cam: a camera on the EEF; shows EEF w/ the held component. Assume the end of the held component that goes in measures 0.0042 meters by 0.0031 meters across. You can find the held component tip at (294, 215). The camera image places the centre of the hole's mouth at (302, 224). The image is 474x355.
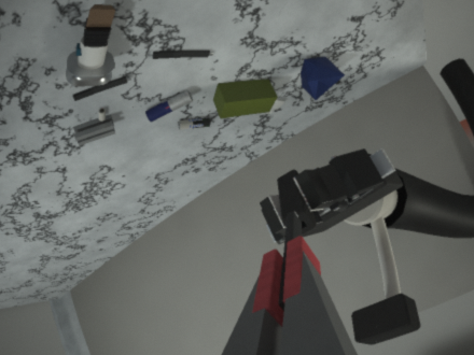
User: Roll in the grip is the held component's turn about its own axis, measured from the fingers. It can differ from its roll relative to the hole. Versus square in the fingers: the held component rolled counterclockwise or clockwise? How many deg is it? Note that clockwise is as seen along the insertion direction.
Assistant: Unclear from this view: probably between 39° clockwise and 6° counterclockwise. I'd look again from closer, or from another side.

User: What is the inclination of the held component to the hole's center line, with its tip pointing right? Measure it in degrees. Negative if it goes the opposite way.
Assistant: 5

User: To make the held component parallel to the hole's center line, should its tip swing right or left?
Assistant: left

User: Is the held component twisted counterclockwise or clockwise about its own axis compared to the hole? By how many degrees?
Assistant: Unclear from this view: probably between 33° clockwise and 12° counterclockwise. I'd look again from closer, or from another side.

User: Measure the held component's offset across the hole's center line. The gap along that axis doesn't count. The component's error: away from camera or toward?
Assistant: Toward the camera.

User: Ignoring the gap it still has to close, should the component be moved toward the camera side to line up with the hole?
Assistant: No

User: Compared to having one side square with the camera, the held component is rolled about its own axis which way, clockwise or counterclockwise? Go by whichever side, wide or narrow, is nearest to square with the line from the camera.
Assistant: counterclockwise

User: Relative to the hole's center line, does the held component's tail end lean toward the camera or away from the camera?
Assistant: toward

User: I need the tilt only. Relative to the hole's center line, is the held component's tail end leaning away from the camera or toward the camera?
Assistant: toward

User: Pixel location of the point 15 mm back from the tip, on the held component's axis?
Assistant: (294, 228)

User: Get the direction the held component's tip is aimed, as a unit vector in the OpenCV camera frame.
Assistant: [0.06, -0.46, 0.89]

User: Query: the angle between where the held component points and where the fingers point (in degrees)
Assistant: 0°

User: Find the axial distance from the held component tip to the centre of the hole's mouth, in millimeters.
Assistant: 1.6 mm

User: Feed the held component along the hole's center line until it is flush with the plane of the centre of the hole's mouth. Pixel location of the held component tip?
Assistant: (294, 213)

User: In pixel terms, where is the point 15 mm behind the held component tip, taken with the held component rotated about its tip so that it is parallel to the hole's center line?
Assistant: (297, 232)
